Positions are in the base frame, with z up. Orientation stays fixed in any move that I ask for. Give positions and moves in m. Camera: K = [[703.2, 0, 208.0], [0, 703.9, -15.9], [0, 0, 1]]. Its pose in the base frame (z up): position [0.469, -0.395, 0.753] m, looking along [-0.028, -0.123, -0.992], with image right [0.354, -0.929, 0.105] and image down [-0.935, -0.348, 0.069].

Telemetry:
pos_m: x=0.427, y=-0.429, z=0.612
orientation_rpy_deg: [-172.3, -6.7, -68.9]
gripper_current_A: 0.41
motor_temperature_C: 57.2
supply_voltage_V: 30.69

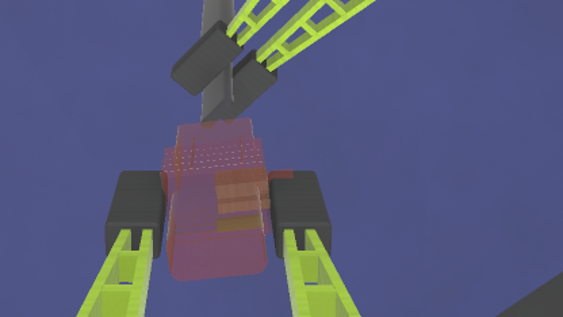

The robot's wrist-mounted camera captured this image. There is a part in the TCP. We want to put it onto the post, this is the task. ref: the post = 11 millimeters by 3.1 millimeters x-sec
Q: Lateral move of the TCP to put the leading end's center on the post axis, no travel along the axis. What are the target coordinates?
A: x=0.427, y=-0.429, z=0.612

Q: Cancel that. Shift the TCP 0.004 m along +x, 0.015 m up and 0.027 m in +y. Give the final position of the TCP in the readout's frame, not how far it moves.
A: x=0.431, y=-0.402, z=0.627

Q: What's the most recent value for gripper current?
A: 0.41 A
